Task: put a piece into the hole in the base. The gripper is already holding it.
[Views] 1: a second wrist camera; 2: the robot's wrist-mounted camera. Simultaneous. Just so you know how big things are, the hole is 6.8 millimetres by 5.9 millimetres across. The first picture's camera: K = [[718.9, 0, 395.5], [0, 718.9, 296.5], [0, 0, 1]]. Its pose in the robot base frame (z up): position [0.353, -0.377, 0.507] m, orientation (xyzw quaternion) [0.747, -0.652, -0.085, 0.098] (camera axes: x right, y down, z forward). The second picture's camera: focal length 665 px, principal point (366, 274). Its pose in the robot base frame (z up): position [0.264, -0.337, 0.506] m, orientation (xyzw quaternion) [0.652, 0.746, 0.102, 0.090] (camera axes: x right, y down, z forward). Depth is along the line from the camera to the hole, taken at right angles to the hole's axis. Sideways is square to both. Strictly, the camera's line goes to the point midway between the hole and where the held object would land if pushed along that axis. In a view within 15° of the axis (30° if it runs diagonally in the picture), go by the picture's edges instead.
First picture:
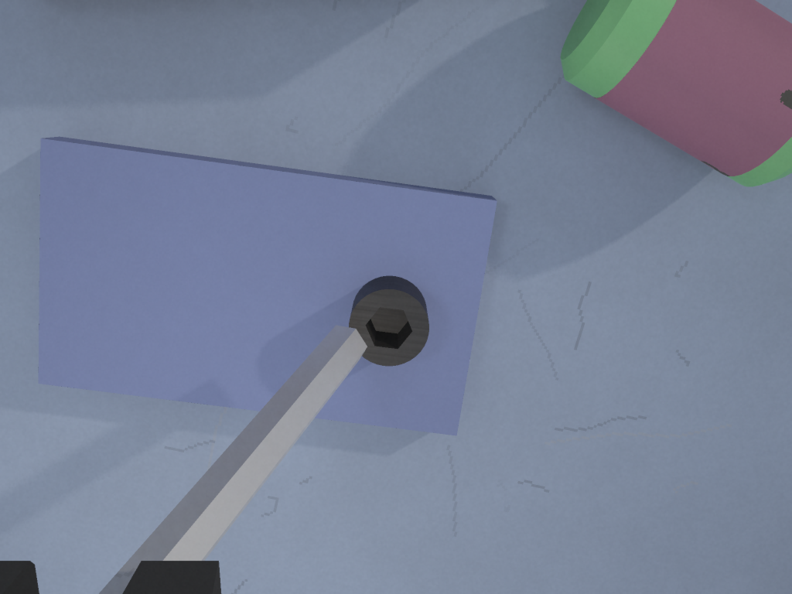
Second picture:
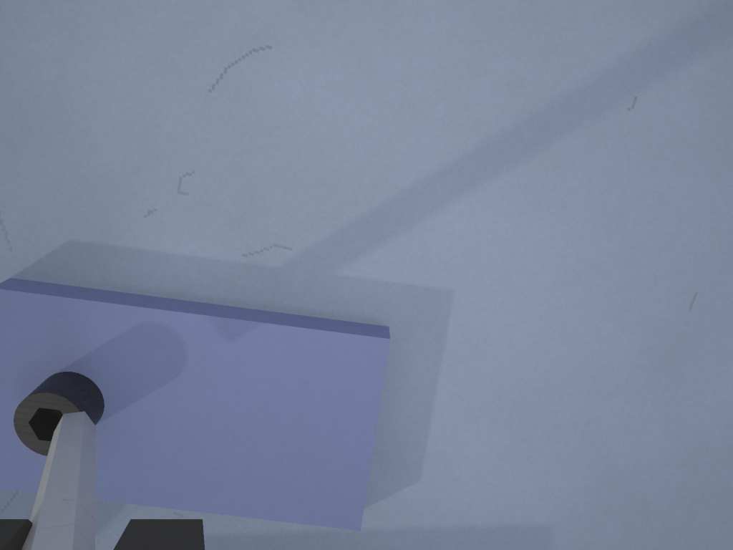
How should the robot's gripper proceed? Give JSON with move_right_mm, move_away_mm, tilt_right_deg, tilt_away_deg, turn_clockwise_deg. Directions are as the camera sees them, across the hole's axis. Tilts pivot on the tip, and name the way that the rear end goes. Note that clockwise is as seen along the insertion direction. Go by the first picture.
{"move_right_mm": 5.4, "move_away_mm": -1.7, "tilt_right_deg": 20, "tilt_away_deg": -18, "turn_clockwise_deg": 8}
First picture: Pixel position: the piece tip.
(348, 341)
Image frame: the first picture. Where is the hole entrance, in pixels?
(389, 328)
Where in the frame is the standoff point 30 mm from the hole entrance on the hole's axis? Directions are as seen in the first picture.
(386, 415)
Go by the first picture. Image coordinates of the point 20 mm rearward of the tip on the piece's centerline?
(275, 430)
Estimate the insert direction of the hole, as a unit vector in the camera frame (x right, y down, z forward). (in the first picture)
[0.00, -0.26, 0.97]
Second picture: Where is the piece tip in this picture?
(75, 428)
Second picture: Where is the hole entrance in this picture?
(49, 425)
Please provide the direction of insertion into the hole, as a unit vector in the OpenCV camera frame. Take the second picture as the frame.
[0.00, -0.27, 0.96]
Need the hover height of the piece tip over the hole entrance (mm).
3.0
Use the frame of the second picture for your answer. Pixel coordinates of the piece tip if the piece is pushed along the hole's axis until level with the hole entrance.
(83, 419)
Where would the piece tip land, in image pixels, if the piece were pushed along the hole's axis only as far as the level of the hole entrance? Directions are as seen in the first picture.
(349, 334)
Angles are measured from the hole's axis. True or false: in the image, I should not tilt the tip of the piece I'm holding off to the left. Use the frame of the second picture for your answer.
True
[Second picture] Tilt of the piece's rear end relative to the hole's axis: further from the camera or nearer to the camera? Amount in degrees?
26 deg nearer
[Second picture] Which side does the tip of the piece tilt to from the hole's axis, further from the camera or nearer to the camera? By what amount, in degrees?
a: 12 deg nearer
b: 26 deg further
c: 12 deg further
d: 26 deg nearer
b
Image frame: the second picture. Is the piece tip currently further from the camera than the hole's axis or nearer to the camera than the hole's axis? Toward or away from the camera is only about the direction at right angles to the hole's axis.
nearer
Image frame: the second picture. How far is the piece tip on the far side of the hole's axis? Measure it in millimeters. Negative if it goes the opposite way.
-4.6
